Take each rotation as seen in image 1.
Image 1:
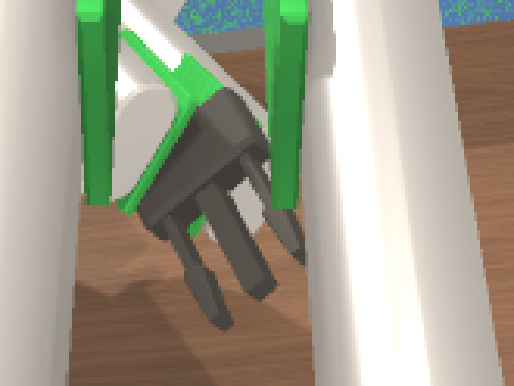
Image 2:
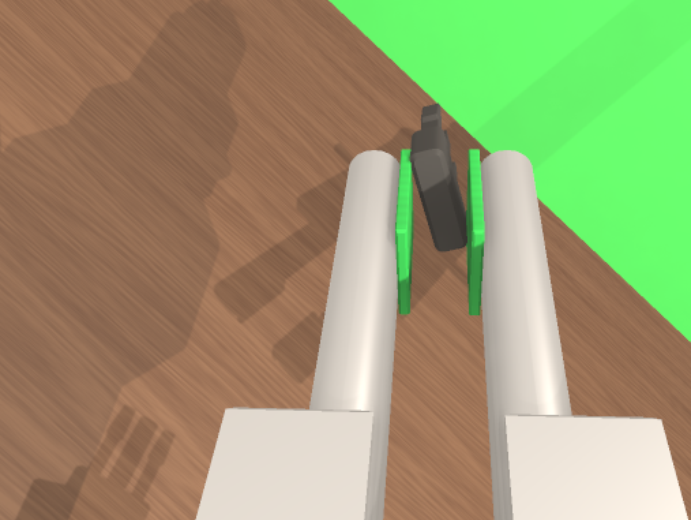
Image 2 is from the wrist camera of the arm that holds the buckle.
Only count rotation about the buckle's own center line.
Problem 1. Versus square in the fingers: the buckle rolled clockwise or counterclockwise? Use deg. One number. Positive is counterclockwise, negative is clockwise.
-15
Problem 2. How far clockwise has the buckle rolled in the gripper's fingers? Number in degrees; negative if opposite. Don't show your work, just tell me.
15
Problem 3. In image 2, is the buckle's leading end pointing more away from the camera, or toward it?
Away
